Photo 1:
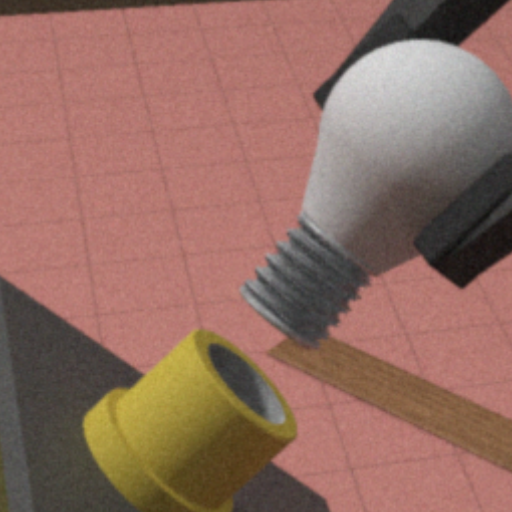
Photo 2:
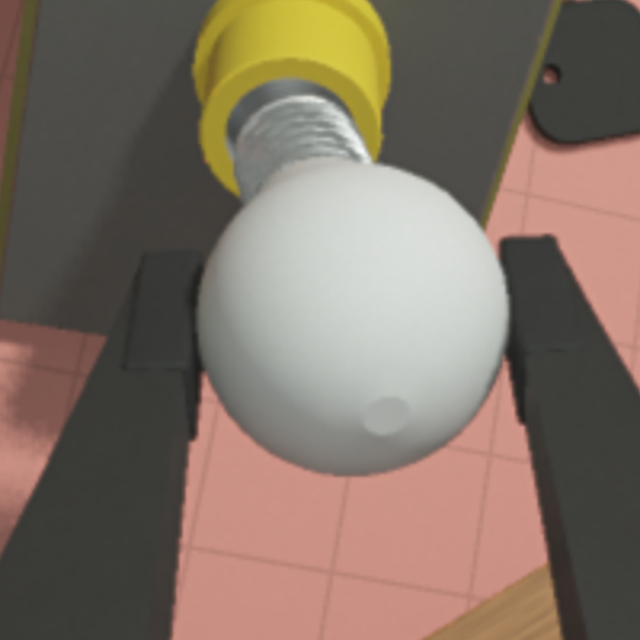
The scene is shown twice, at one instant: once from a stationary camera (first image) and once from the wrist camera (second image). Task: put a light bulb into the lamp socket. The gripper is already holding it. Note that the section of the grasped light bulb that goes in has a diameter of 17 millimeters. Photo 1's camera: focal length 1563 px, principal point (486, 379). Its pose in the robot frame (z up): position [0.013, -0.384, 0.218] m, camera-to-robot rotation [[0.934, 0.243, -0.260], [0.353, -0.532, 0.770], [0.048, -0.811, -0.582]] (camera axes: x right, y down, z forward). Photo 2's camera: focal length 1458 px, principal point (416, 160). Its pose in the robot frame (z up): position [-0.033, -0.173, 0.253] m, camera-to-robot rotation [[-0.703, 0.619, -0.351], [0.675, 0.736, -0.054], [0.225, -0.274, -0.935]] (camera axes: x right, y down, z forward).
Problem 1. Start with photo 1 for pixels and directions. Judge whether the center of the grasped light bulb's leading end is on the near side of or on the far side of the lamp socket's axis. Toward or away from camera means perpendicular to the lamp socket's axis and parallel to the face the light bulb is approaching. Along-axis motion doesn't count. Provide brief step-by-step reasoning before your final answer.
Photo 1: leading end at (277, 320), lamp socket at (246, 383)
Photo 2: leading end at (296, 151), lamp socket at (291, 136)
Let g be the gap along the axis, d the offset away from photo 1's camera, and s the offset downward in photo 1
s ≈ -4.0 mm
In photo 1 it looks 10.7 mm out along the axis: 0.96 g + 0.29 d = 10.7
In photo 2 it looks 0.7 mm across the axis (right is positive): 0.73 d - 0.69 s = 0.7
Solving: g = 12.0 mm, d = -2.8 mm
So: Near side
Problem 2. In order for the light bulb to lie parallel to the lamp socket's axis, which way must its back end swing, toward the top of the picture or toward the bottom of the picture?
Down
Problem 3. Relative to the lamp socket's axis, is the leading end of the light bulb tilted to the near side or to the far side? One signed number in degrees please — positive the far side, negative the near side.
-6
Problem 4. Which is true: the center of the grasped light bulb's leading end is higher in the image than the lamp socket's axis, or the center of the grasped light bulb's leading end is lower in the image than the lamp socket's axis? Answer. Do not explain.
Higher
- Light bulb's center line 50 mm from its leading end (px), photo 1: (471, 81)
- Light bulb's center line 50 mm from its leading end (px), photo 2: (379, 393)
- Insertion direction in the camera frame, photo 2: [-0.06, -0.52, 0.85]
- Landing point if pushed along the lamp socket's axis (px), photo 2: (297, 105)
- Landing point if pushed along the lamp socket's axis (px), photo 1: (226, 368)
